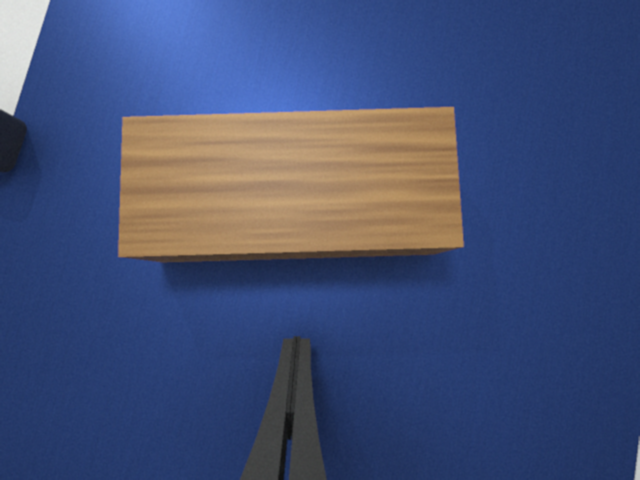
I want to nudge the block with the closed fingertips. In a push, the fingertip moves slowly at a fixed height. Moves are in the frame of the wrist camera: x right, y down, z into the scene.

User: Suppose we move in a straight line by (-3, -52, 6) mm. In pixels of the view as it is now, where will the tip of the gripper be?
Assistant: (291, 217)

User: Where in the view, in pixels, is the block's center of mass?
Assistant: (293, 192)

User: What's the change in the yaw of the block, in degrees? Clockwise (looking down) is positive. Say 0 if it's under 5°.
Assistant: 0
